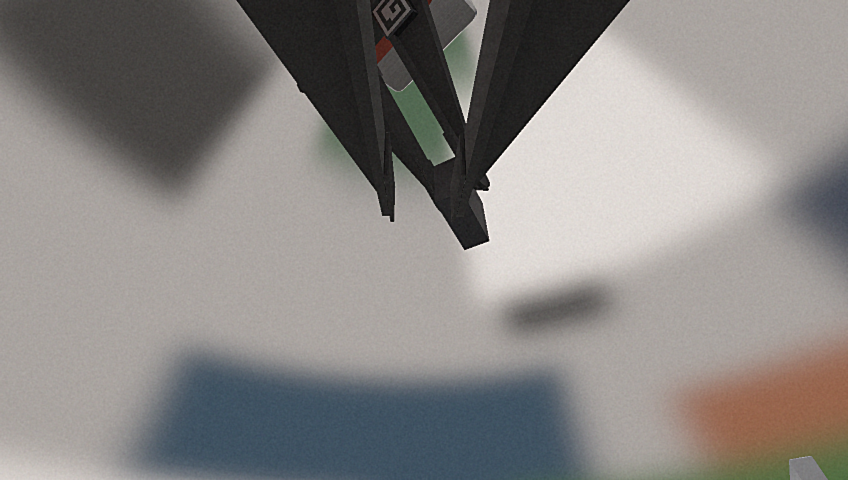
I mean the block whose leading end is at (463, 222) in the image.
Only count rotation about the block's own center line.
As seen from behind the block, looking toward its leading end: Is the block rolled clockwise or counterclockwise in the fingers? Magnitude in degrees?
17° counterclockwise
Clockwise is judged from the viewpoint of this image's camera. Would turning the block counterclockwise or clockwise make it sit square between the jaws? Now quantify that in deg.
17° counterclockwise
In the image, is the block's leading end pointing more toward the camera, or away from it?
toward
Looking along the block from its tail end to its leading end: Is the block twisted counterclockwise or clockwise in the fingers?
counterclockwise
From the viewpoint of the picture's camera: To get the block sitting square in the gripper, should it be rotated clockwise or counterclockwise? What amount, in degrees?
17° counterclockwise
